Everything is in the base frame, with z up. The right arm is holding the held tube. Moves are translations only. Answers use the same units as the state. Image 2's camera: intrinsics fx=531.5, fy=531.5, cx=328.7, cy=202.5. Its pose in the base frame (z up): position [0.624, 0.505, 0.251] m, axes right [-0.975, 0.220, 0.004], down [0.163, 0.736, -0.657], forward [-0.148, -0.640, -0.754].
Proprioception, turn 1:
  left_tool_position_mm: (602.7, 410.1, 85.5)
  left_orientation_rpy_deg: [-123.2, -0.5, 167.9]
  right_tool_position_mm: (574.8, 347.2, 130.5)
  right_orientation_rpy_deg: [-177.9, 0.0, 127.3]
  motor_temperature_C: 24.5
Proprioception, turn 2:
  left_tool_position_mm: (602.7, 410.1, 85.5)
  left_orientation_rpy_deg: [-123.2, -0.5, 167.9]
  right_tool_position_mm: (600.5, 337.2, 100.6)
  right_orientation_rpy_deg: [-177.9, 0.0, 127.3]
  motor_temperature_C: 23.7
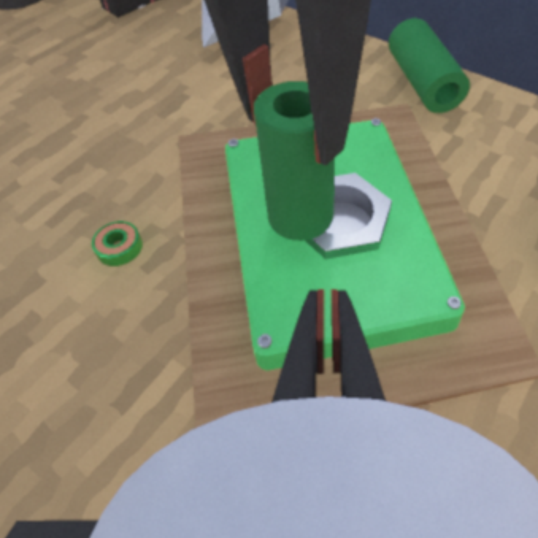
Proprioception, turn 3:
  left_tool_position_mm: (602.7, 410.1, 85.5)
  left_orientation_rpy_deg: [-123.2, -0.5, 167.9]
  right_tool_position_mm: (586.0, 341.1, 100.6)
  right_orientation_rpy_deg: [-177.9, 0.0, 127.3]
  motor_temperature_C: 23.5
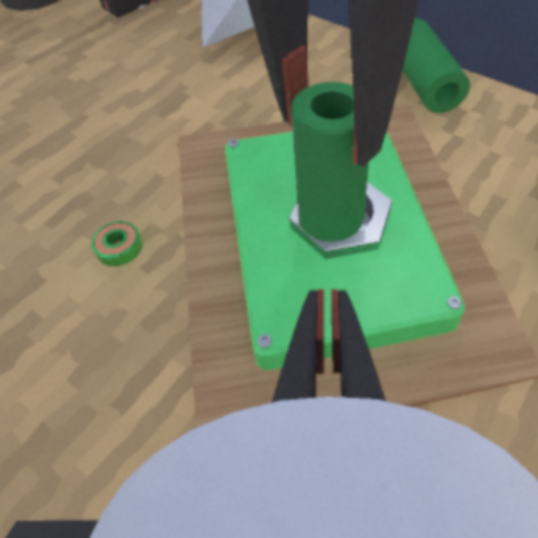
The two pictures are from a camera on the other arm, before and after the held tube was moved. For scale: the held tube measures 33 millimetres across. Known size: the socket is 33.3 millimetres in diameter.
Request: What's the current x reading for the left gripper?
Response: 602.7
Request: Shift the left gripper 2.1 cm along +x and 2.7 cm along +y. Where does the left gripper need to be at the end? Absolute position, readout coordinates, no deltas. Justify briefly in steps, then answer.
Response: Now at (602.7, 410.1, 85.5)
Move by (21.0, 27.0, 0.0)
x: 602.7 + 21.0 = 623.7
y: 410.1 + 27.0 = 437.1
z: 85.5 + 0.0 = 85.5
Answer: (623.7, 437.1, 85.5)
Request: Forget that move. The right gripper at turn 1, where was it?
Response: (574.8, 347.2, 130.5)
